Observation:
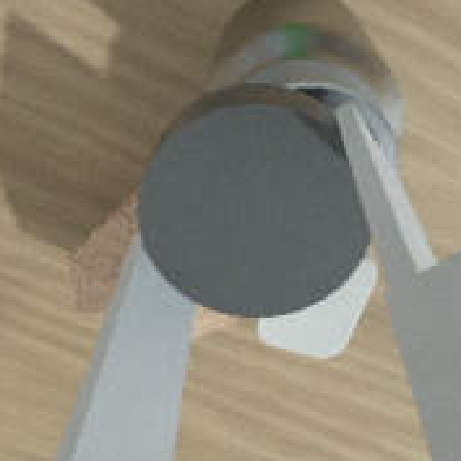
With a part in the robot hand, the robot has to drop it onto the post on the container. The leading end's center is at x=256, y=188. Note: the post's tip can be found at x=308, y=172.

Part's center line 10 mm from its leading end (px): x=256, y=210
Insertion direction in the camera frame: [0.00, -0.43, 0.90]
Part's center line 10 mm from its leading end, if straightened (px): x=256, y=210
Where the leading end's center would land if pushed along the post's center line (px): x=257, y=173
